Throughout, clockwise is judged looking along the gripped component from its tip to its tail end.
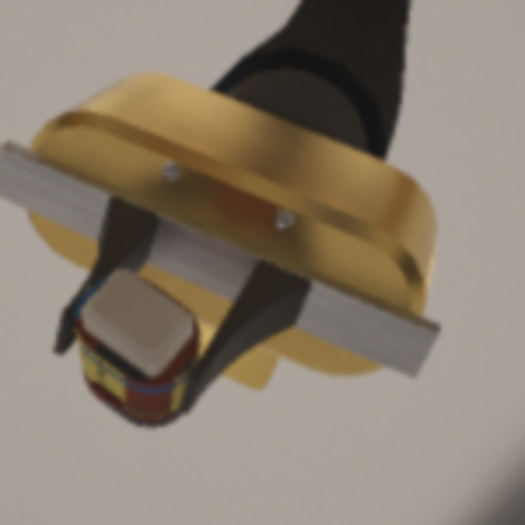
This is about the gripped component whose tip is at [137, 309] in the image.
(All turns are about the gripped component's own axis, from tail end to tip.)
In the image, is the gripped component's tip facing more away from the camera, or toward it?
Toward
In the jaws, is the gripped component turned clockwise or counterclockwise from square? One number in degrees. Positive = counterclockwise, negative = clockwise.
-12
